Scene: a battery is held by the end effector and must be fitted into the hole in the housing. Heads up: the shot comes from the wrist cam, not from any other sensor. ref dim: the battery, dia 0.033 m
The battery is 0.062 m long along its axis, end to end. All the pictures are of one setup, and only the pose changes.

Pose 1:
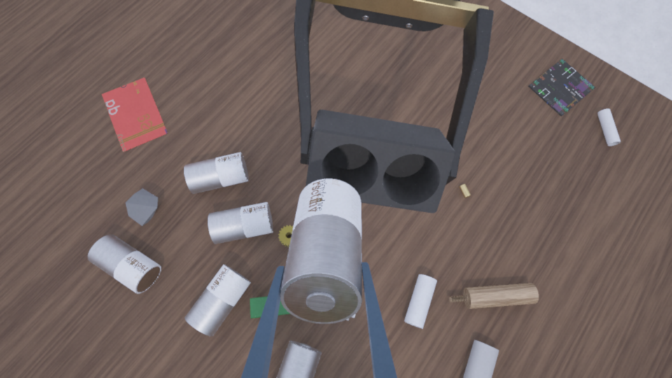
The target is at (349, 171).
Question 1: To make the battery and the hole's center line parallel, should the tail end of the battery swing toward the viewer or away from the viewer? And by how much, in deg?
toward, 9°

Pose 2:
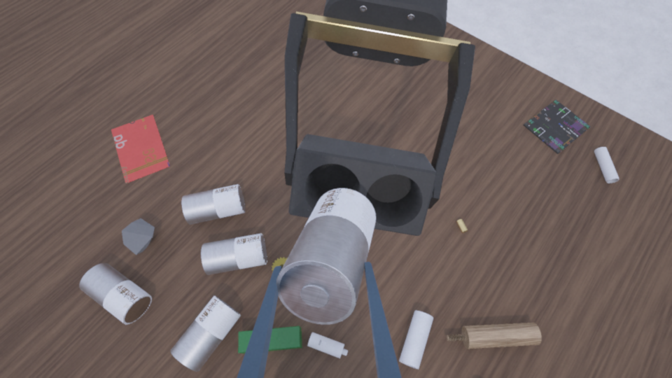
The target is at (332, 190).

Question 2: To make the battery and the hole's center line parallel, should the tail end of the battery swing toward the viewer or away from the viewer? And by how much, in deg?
toward, 8°

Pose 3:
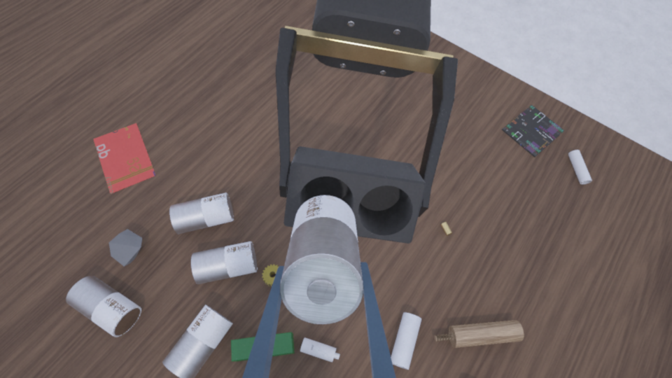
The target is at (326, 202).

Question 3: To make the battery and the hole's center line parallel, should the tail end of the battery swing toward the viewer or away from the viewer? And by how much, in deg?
0°

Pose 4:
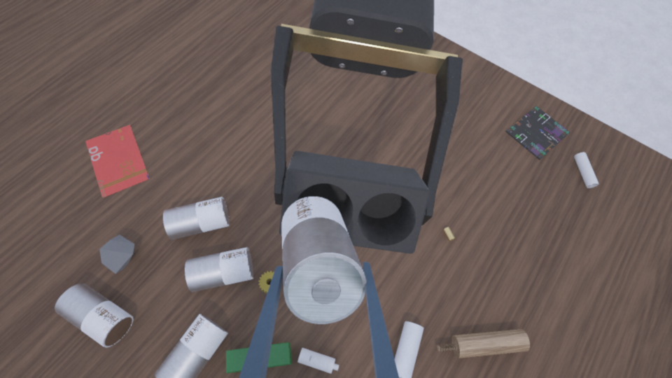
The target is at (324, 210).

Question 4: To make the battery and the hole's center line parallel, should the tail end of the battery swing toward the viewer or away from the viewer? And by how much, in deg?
away, 2°

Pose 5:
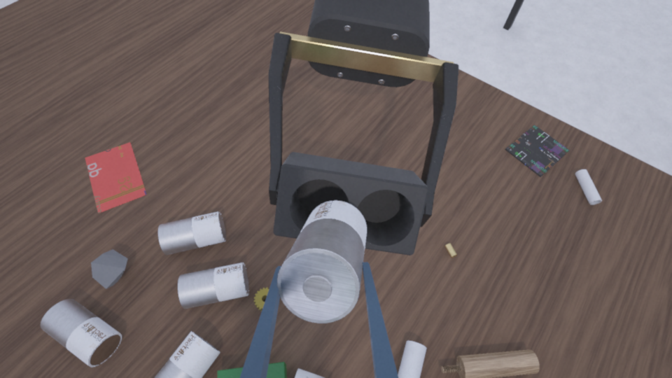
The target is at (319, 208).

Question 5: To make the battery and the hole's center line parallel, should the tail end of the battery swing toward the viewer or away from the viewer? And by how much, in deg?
toward, 1°

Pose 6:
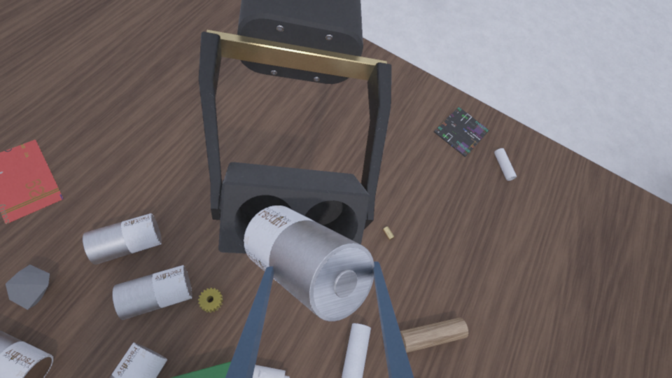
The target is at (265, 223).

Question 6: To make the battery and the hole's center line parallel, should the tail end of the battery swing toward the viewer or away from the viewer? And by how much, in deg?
away, 5°

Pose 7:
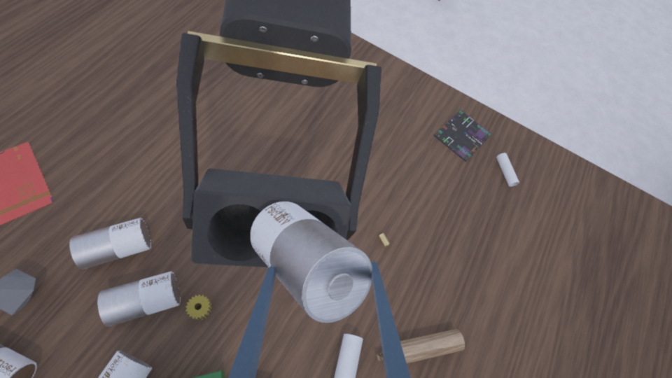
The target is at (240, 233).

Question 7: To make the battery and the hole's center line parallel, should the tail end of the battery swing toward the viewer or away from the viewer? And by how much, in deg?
away, 5°

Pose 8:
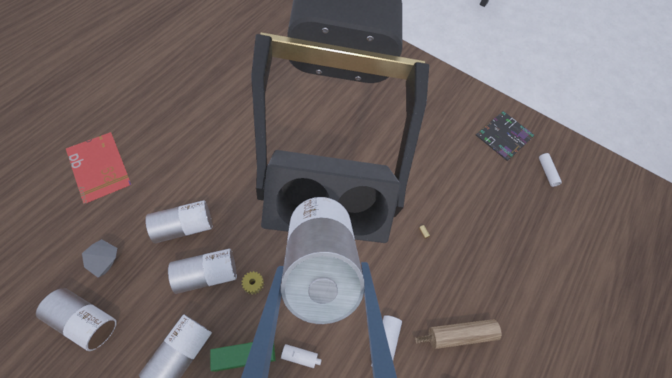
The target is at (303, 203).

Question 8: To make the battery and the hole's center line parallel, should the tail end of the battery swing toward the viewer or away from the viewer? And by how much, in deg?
0°
